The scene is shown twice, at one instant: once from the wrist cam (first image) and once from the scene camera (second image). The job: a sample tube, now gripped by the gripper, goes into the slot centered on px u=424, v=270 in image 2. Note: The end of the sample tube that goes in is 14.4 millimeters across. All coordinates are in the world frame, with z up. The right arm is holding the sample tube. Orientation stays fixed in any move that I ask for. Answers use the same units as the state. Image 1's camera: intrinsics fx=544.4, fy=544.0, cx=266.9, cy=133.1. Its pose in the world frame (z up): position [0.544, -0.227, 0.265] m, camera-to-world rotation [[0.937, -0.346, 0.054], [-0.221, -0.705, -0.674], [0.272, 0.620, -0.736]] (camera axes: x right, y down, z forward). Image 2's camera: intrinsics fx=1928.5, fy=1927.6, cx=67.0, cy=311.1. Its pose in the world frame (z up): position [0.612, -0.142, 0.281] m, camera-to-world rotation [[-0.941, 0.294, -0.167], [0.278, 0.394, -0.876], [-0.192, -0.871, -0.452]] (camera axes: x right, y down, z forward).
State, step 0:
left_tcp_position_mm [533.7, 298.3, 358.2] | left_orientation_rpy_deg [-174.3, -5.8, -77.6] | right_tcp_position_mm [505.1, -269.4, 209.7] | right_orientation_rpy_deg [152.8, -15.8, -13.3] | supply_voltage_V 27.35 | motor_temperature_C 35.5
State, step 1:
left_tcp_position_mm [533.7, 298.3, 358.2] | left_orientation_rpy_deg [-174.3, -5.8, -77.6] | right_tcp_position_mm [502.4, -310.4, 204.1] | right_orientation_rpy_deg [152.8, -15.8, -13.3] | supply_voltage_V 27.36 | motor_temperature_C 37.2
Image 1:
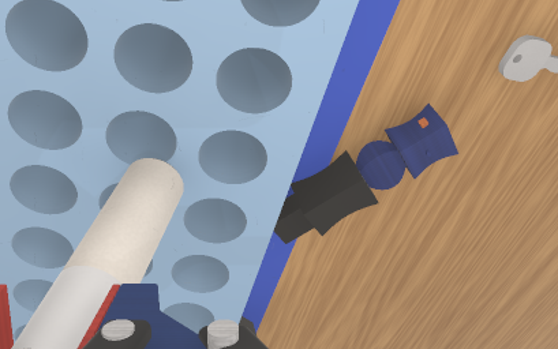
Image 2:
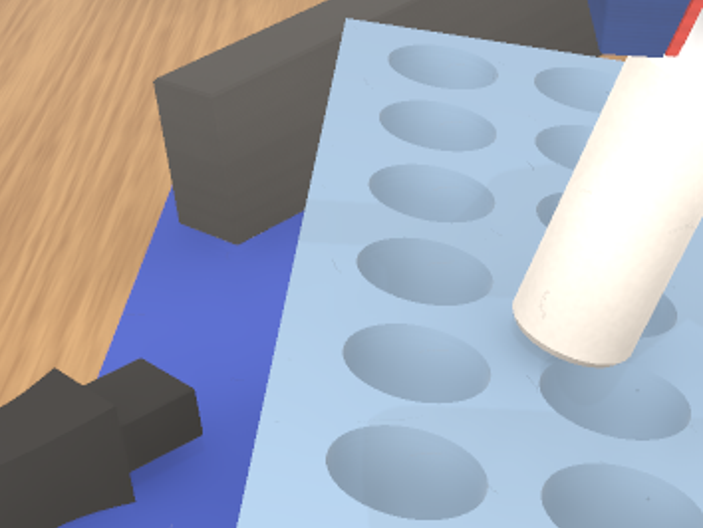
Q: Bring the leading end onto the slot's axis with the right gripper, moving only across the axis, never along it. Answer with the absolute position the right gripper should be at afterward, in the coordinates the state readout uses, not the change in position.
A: [511.1, -328.3, 208.8]
